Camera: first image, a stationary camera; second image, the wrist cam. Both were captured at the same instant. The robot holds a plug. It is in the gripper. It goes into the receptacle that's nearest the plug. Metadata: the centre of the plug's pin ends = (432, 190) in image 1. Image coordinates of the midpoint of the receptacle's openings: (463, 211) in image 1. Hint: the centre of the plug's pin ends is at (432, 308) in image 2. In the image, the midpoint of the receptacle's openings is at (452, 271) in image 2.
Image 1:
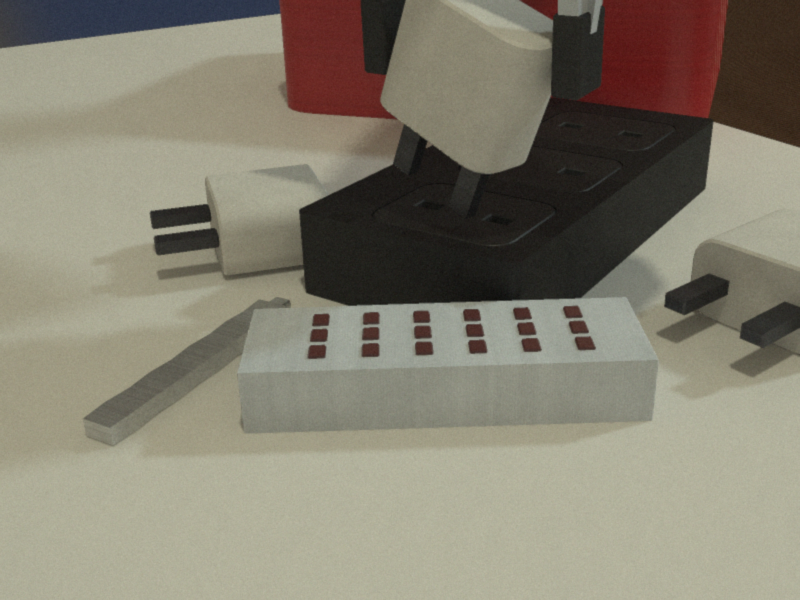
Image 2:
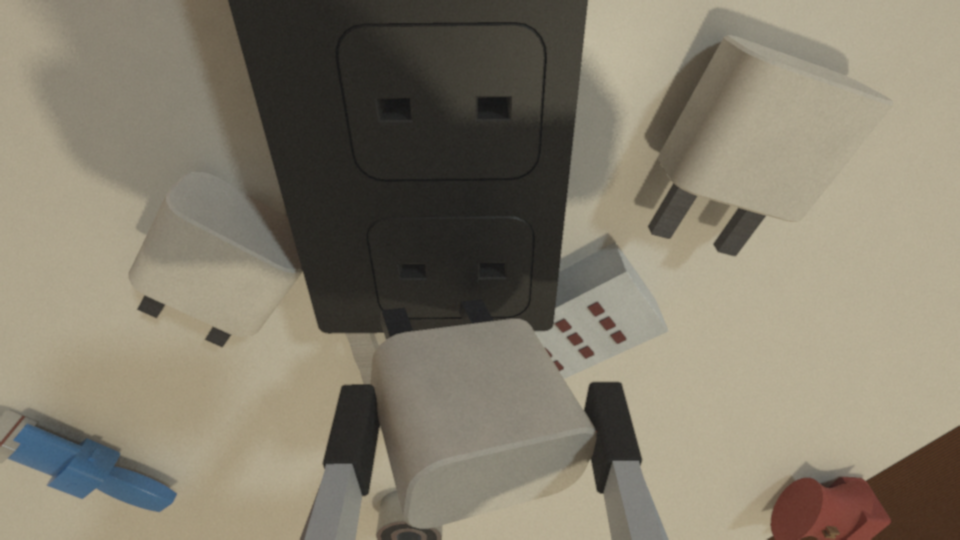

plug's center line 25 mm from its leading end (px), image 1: (458, 109)

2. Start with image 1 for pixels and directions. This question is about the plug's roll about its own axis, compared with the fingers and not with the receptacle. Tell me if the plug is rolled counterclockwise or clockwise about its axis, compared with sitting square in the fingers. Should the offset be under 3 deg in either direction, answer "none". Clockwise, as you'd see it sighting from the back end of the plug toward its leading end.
clockwise

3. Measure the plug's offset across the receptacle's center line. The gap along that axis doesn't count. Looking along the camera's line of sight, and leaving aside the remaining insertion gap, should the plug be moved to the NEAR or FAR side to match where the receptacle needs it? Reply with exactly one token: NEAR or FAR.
FAR

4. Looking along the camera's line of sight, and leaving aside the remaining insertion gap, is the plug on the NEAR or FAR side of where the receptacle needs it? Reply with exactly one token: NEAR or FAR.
NEAR

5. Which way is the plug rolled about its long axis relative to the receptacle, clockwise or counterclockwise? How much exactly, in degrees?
10.2 deg clockwise

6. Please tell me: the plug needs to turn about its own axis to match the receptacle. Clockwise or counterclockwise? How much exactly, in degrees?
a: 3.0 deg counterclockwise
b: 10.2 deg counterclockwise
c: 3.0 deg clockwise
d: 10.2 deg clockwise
b
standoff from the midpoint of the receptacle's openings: 7 mm
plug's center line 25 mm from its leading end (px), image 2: (461, 376)
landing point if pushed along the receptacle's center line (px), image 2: (433, 291)
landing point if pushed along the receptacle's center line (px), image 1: (432, 216)

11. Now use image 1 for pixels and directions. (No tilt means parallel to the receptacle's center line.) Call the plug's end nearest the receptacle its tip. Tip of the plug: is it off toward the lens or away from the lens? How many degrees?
Away from the lens, 11.8°

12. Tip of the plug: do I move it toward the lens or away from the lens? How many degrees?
Toward the lens, 11.8°

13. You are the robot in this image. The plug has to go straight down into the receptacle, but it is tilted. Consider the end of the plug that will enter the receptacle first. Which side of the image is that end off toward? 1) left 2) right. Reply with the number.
1

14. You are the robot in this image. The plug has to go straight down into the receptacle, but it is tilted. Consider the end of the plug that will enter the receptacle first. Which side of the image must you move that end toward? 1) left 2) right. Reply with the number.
2
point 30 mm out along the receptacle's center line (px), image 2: (447, 351)

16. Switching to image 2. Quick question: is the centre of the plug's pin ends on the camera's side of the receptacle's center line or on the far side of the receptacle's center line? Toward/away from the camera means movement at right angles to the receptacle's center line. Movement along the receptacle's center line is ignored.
far side

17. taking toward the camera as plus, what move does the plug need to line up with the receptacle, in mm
+8 mm
